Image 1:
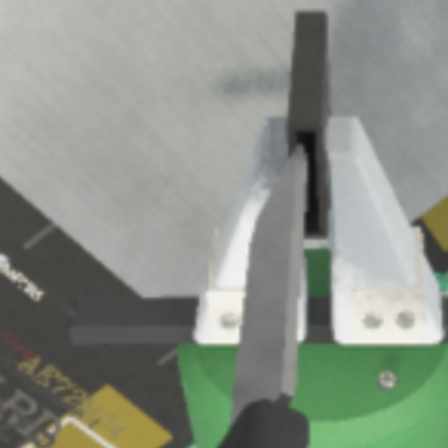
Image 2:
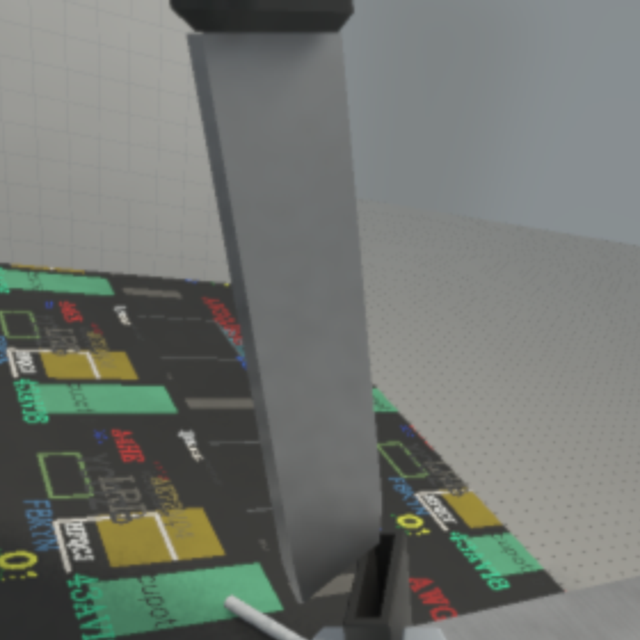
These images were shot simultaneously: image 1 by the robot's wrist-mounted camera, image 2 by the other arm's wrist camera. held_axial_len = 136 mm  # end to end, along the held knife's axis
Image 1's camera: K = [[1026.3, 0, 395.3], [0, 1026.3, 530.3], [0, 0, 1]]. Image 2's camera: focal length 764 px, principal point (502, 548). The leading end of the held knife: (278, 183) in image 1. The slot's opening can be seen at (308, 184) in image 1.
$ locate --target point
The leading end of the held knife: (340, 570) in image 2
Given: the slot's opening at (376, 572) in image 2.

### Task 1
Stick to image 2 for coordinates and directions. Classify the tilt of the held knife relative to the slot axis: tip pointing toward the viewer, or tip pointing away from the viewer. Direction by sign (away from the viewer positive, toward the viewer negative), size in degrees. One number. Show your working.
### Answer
If it were straight, the held knife would be seen about 54° from end-on
It's seen about 54° from end-on
Its back end leans 54 - 54 = 0°
=> 0
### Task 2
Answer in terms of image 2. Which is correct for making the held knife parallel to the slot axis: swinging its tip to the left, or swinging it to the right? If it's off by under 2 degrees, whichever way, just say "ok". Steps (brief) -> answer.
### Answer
Tip at (340, 570)
50 mm back along its center line: (299, 259)
If it were straight, that would be at (299, 259)
The difference has a component of 0.0 px to the right
At about 7.94 px/mm, that's 0.0 / 7.94 = 0.0 mm
Its back end leans asin(0.0 / 50) = 0° that way
=> ok
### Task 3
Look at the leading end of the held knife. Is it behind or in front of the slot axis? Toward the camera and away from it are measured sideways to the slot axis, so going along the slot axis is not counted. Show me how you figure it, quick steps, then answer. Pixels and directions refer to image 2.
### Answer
Image 2: tip at (340, 570), slot at (376, 572)
Image 1: tip at (278, 183), slot at (308, 184)
Let g be the gap along the axis, d the offset away from image 2's camera, and s the offset to the right in image 2
s ≈ -5.8 mm
In image 2 it looks 1.0 mm out along the axis: 0.81 g + 0.59 d + 0.02 s = 1.0
In image 1 it looks 0.2 mm out along the axis: 0.53 g - 0.81 d - 0.25 s = 0.2
Solving: g = 0.2 mm, d = 1.7 mm
=> behind
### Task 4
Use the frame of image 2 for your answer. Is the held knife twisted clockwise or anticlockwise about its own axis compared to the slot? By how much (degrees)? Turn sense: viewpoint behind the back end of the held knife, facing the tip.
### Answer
30 degrees clockwise
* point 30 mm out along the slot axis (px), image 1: (303, 272)
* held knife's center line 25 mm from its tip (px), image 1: (272, 255)
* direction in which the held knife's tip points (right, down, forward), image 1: [-0.03, -0.77, 0.63]
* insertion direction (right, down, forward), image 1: [-0.03, -0.77, 0.63]
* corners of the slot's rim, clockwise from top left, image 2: (373, 533), (395, 533), (380, 618), (354, 618)
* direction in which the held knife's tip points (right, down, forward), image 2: [-0.02, 0.82, 0.57]
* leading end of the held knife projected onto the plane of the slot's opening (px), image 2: (340, 571)
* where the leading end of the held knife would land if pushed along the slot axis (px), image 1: (278, 182)
